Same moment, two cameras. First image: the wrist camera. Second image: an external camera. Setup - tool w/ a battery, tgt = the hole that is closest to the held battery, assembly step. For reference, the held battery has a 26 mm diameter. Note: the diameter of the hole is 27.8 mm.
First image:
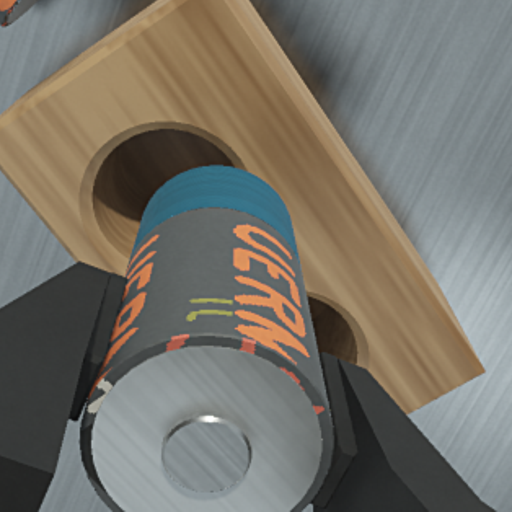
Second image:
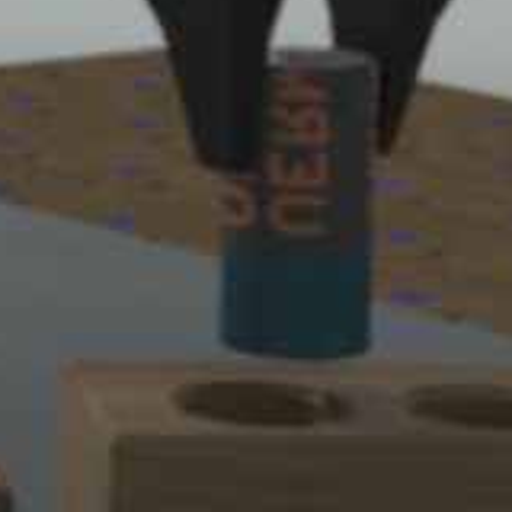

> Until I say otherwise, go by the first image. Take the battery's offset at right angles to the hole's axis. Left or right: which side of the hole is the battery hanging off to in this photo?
right
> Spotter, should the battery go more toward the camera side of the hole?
Yes
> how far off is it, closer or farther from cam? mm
farther, 1 mm
